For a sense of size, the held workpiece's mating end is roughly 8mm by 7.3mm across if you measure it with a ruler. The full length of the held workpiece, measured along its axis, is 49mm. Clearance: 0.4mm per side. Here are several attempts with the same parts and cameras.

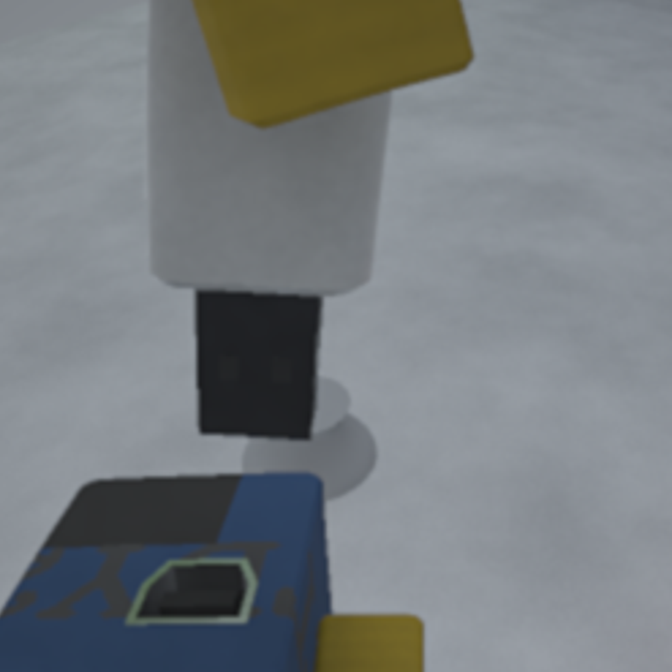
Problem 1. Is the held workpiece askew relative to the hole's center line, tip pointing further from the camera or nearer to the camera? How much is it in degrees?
Further, 10°
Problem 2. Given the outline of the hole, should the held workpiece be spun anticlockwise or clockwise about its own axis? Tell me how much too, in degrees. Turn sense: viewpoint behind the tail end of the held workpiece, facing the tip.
Clockwise, 2°

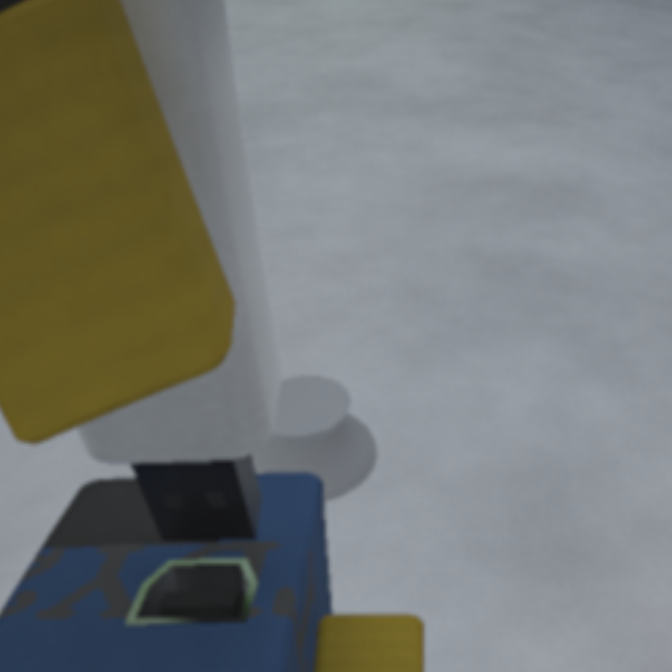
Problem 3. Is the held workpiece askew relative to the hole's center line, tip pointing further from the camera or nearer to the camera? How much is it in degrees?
Further, 23°
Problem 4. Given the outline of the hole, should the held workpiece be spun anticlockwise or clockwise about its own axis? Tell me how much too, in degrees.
0°
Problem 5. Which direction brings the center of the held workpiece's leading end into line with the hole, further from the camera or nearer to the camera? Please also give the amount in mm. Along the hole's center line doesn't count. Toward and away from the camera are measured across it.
Nearer, 5 mm

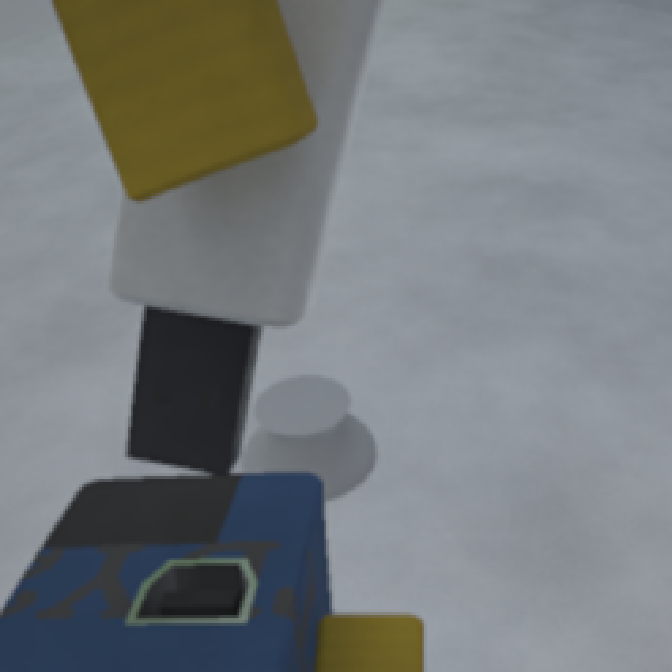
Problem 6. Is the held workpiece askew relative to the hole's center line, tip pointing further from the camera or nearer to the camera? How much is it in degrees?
Nearer, 2°
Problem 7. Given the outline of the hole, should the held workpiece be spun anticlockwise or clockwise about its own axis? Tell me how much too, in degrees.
Anticlockwise, 1°
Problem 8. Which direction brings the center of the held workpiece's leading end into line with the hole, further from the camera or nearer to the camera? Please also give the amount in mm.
Nearer, 1 mm

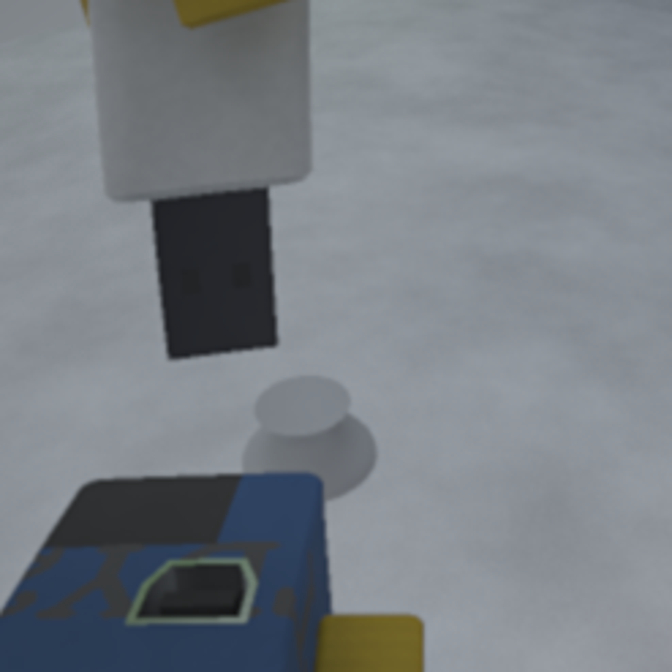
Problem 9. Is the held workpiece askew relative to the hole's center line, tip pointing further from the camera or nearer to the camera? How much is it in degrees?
0°
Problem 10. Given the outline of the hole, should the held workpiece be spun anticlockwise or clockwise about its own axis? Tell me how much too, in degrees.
Clockwise, 15°
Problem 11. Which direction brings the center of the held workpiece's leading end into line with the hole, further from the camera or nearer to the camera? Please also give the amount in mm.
Nearer, 3 mm

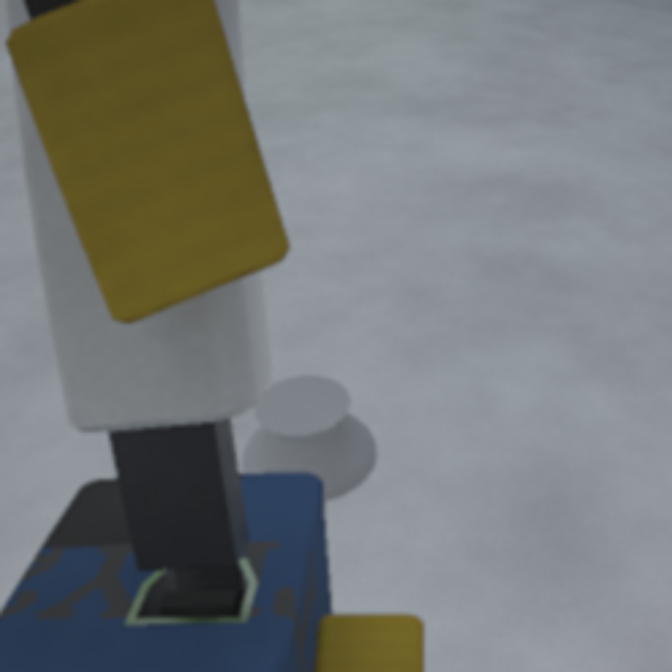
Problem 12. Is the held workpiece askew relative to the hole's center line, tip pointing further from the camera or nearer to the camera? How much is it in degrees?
Nearer, 5°
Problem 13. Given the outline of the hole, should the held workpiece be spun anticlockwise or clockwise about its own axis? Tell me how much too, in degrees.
Anticlockwise, 1°
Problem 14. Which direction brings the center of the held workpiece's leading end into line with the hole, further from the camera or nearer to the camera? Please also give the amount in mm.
Further, 1 mm

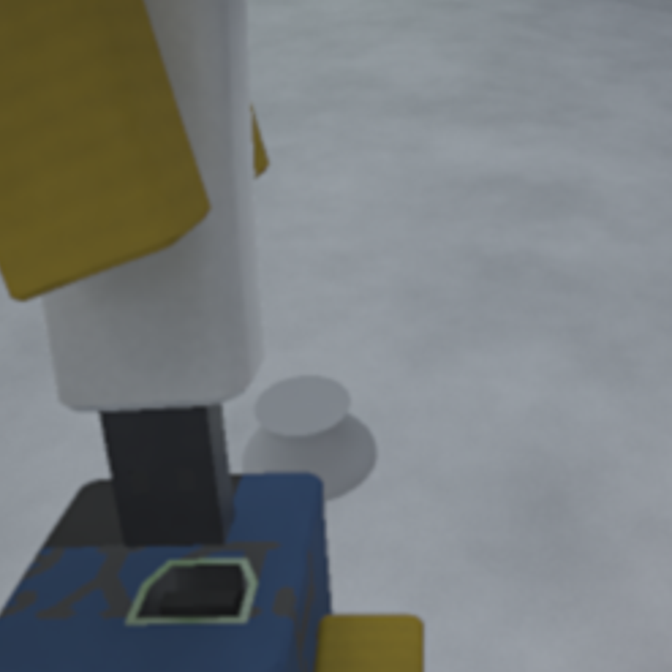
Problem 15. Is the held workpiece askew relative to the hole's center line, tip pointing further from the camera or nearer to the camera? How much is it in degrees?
0°
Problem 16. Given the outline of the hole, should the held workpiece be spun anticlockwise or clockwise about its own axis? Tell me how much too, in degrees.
0°
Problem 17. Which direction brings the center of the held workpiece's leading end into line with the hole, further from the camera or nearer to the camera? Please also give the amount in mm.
0 mm

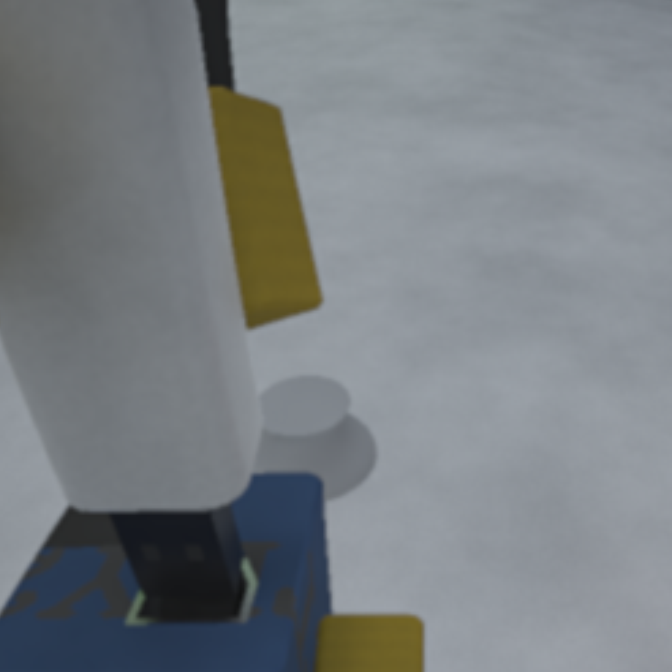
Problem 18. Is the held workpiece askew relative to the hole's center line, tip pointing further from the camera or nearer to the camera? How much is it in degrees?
Further, 17°
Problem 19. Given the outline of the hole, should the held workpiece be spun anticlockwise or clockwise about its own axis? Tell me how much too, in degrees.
Anticlockwise, 2°
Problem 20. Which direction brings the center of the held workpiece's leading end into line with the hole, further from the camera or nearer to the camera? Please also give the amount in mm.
Nearer, 2 mm
